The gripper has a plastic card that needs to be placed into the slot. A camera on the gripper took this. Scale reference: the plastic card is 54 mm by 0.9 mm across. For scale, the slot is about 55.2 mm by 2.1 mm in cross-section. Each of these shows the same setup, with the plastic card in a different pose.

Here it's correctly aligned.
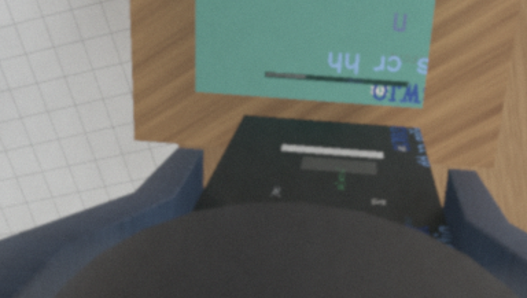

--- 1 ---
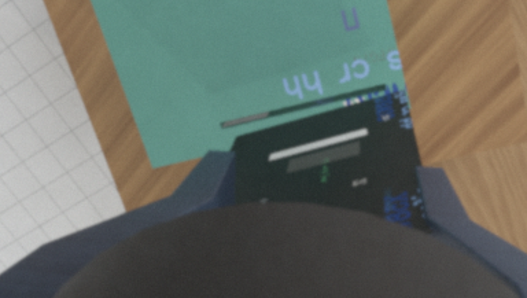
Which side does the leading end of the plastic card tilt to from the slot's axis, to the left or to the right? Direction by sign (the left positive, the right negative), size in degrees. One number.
0

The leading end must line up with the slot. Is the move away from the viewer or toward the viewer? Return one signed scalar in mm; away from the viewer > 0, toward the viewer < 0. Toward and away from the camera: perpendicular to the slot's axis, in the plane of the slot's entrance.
2.1

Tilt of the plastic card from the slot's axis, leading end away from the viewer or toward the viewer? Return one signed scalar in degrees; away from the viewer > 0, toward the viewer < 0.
-1
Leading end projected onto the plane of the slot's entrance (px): [320, 104]

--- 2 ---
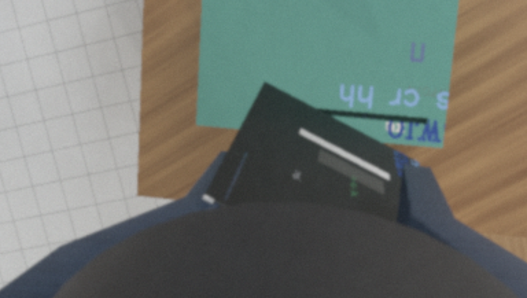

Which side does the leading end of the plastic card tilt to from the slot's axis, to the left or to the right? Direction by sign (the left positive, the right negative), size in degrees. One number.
3

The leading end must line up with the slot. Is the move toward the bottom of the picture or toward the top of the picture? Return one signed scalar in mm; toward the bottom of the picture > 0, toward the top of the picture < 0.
0.5

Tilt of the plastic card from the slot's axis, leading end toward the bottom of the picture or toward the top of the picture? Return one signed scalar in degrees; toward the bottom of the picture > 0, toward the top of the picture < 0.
-11
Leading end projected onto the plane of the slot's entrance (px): [349, 112]

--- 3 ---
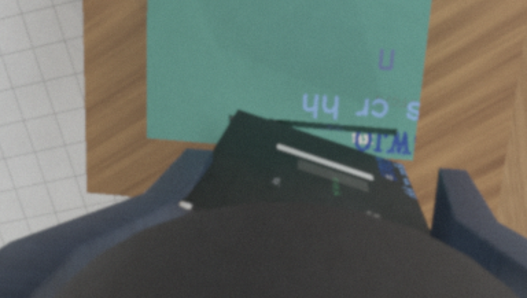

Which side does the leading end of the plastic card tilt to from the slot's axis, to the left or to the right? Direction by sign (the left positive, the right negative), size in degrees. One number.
2

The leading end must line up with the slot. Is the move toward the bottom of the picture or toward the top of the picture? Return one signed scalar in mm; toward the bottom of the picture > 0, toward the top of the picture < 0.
-1.1

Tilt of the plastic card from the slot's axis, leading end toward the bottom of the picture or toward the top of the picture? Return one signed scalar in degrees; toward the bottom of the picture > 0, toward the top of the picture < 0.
1
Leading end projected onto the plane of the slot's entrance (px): [322, 129]

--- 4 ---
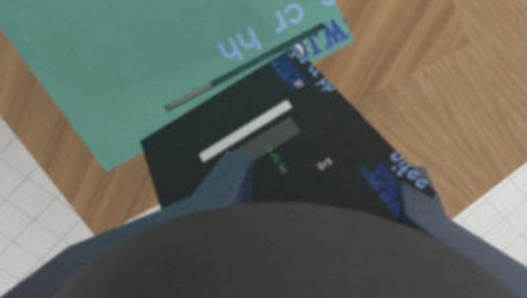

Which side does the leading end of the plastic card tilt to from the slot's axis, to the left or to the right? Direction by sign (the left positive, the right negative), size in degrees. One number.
12

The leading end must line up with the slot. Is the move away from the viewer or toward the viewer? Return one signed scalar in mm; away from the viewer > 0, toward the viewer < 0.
-5.0

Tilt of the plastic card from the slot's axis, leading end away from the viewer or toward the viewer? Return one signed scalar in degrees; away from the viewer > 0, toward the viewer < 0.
-6
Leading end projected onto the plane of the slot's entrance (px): [218, 85]

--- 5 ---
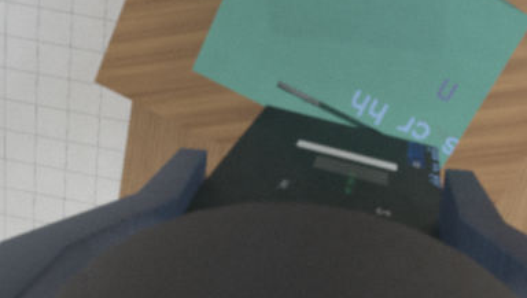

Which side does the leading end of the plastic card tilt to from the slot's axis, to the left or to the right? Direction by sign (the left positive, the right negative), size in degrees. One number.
-3

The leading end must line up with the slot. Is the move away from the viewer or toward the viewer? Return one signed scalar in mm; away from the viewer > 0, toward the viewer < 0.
2.9

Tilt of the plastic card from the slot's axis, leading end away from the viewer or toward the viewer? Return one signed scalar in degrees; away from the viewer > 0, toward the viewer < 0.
1
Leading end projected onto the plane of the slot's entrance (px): [352, 112]

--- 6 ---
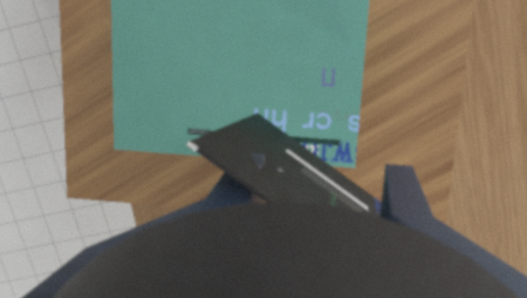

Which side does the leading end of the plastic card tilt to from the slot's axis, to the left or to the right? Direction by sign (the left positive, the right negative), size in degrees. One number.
-3

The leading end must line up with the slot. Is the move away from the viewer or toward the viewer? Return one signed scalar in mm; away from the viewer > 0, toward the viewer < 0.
7.1

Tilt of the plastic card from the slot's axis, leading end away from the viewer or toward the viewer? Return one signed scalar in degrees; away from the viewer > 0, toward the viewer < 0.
9
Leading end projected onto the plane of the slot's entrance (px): [330, 138]

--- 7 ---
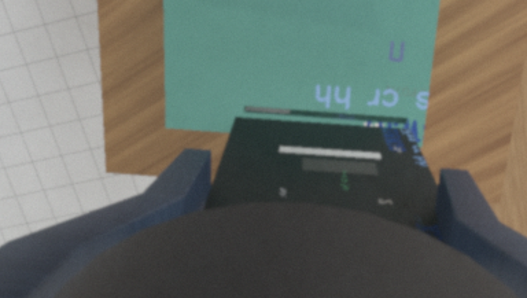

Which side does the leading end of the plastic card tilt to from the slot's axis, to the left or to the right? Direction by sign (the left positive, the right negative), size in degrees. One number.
4

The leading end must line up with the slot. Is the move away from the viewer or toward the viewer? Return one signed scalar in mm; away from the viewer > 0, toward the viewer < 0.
3.5

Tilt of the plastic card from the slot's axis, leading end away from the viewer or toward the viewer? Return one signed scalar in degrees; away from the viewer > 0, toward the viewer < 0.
1
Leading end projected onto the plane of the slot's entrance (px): [325, 105]
